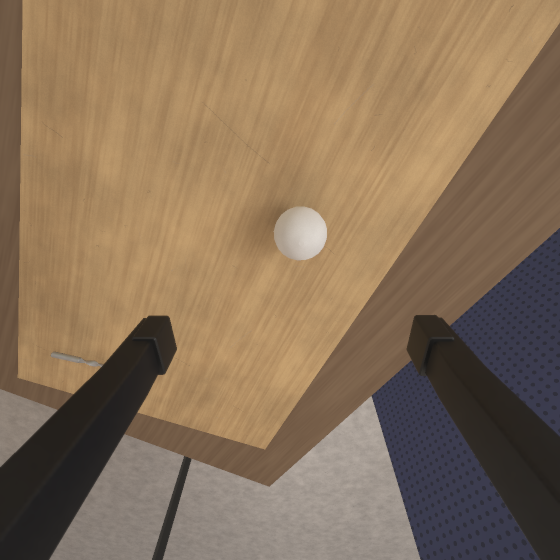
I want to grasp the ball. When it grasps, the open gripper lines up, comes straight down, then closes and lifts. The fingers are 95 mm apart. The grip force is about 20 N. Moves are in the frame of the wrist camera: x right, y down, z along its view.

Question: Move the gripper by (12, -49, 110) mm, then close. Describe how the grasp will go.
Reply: It slips out of the fingers as they lift.

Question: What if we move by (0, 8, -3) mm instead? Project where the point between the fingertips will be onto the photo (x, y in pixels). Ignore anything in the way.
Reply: (290, 355)

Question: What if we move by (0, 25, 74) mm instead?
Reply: (286, 351)

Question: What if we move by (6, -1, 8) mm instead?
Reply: (303, 327)

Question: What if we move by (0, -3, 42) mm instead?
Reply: (287, 314)

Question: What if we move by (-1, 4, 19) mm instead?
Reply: (287, 334)

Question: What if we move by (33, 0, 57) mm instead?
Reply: (342, 316)

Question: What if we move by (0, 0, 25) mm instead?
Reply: (288, 324)

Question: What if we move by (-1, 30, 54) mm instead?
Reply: (285, 368)
